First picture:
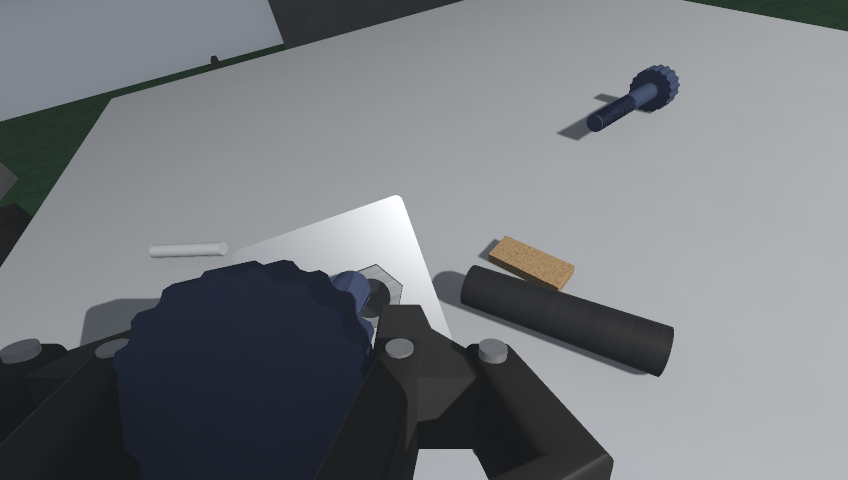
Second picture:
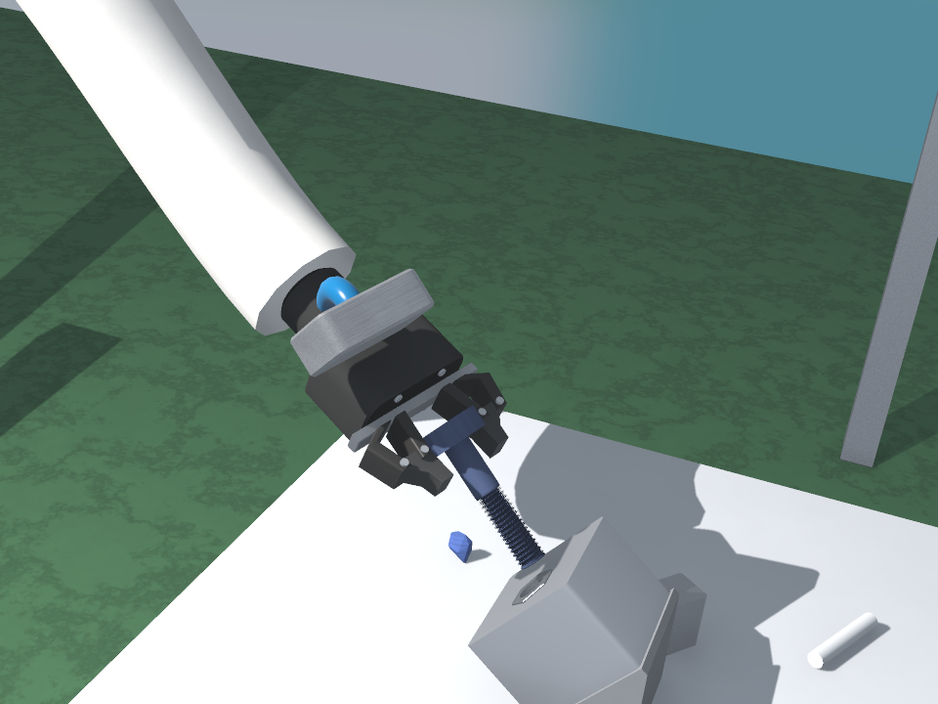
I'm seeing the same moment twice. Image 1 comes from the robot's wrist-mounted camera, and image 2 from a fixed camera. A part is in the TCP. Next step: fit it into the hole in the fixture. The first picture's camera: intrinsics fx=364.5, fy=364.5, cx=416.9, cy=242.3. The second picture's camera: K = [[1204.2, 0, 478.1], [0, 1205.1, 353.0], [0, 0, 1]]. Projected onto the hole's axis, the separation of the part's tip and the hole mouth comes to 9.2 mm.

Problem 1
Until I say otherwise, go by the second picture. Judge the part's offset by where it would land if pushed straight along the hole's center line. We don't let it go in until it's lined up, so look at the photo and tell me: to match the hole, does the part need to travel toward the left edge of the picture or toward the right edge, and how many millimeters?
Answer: Toward the left edge, 9.6 mm
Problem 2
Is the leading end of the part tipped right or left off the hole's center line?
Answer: left
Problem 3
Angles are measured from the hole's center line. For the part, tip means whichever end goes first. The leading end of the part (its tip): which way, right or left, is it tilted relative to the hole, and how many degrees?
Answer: Left, 8°
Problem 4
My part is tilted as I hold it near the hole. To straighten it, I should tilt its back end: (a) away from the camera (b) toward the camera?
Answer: b
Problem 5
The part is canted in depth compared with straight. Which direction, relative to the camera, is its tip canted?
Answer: Toward the camera
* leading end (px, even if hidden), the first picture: (350, 290)
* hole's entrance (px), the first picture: (370, 298)
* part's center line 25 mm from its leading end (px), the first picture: (336, 304)
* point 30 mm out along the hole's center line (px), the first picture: (374, 316)
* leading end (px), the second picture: (533, 561)
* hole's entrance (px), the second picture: (531, 586)
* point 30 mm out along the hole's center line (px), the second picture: (495, 545)
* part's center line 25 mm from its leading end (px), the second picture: (508, 523)
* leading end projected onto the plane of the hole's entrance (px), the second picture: (544, 574)
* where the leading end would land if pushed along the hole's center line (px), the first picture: (351, 286)
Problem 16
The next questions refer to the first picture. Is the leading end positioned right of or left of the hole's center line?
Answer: left
